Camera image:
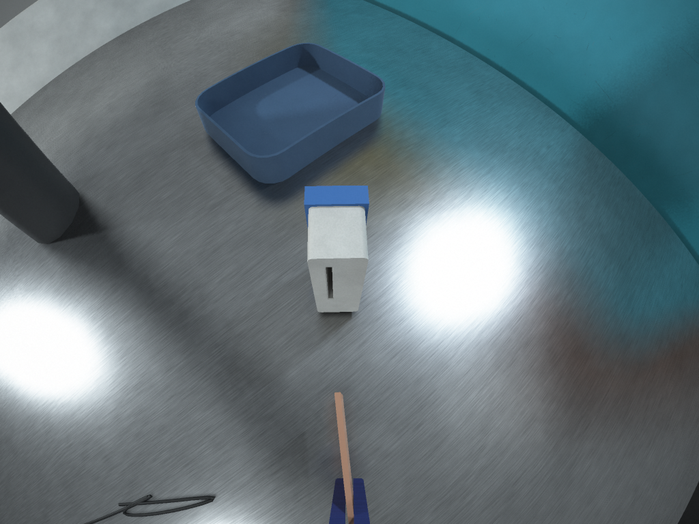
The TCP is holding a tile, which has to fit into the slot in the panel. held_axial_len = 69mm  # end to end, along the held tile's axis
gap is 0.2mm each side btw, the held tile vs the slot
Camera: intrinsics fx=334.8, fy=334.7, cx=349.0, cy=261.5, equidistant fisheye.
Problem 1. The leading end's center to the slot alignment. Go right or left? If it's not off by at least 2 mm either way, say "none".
left
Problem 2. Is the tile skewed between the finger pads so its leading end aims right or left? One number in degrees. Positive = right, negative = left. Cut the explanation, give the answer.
-6
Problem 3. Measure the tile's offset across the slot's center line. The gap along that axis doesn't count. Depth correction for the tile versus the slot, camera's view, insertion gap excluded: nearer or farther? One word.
farther
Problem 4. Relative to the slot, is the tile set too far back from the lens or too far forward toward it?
Too far forward toward the lens, 7.0 mm.
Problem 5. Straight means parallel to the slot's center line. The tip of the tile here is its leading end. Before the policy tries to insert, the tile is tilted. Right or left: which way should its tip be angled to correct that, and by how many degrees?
Right, 4 degrees
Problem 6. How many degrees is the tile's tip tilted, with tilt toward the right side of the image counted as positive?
-4°
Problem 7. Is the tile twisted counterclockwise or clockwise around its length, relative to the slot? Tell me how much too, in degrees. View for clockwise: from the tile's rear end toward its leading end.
2° counterclockwise
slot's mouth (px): (330, 285)
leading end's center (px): (339, 393)
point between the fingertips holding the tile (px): (349, 480)
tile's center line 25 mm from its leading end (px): (344, 442)
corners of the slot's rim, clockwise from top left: (325, 267), (332, 267), (333, 298), (328, 299)
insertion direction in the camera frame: [-0.04, -0.91, 0.41]
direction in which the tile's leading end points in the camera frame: [-0.10, -0.91, 0.41]
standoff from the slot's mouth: 60.9 mm
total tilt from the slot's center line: 4°
